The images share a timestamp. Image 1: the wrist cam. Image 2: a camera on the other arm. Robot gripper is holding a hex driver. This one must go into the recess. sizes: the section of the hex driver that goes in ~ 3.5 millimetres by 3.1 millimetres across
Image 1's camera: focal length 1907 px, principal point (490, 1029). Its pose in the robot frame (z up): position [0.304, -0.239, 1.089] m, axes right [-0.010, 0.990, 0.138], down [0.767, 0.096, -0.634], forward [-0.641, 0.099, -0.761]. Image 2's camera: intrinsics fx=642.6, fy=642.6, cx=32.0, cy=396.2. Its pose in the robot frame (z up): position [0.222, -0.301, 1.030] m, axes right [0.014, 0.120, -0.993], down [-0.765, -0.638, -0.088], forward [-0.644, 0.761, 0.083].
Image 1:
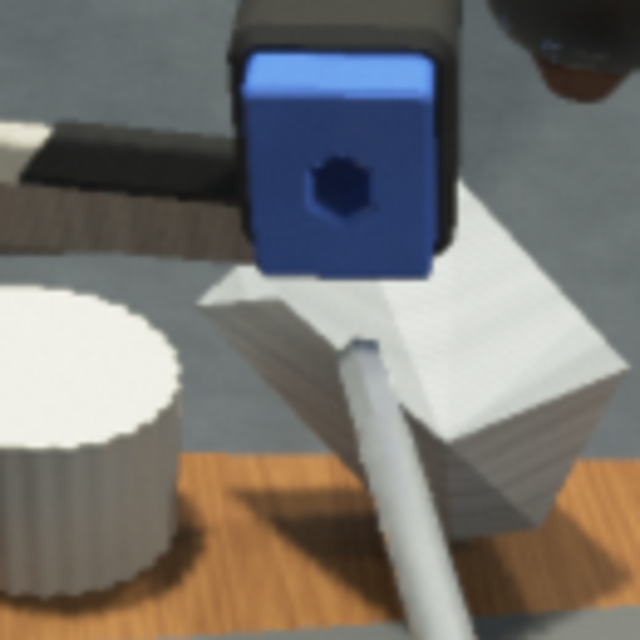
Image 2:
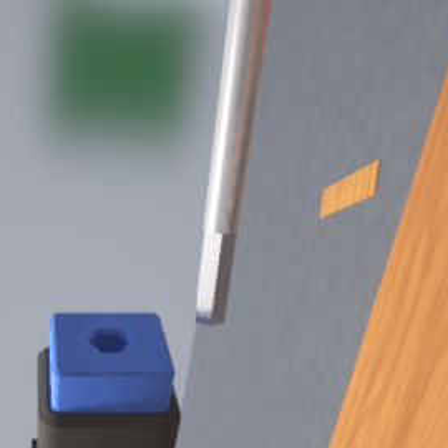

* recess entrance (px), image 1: (340, 190)
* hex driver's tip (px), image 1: (360, 357)
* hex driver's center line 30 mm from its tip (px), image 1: (437, 618)
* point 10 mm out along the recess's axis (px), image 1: (330, 265)
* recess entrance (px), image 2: (109, 340)
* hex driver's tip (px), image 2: (209, 320)
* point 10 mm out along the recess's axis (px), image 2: (117, 258)
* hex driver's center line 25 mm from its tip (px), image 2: (242, 65)
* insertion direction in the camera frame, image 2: [0.00, 0.77, 0.64]
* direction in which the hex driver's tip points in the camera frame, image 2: [0.01, 0.88, 0.47]
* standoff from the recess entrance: 0.0018 m
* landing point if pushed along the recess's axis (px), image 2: (206, 334)
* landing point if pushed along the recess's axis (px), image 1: (361, 343)
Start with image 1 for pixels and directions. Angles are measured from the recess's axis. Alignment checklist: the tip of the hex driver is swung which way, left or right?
left
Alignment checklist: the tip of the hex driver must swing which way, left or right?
right
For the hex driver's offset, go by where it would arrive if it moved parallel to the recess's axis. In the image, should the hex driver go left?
Yes
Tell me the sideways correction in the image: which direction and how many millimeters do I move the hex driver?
Left, 2.6 mm
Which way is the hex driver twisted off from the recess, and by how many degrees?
Counterclockwise, 19°
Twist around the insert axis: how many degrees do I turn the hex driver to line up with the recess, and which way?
19°, clockwise
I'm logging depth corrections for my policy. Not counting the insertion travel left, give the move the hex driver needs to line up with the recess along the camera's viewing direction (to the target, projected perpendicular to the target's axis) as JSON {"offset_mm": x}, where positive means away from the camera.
{"offset_mm": -10.7}
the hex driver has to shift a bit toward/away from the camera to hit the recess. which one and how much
toward, 10.7 mm
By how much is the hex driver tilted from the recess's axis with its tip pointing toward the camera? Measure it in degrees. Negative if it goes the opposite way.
-2
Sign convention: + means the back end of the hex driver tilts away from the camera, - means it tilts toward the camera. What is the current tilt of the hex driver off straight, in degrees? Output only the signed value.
-2
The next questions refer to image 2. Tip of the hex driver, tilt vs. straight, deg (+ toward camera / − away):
11°
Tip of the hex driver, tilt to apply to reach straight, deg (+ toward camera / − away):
-11°
